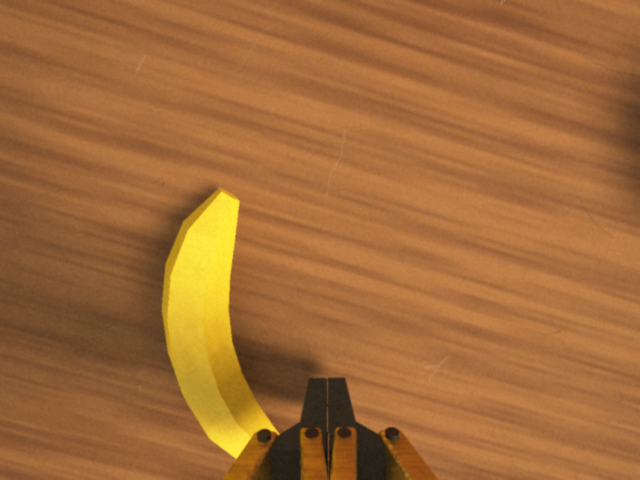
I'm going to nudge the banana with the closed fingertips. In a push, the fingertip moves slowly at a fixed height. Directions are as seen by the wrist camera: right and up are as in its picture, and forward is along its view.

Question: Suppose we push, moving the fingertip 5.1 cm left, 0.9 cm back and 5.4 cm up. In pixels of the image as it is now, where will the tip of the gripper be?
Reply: [198, 276]

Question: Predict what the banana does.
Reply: It slides, and turns counterclockwise by about 15° (seen from above).

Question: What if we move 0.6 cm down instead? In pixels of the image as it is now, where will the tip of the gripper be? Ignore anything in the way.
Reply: [327, 416]
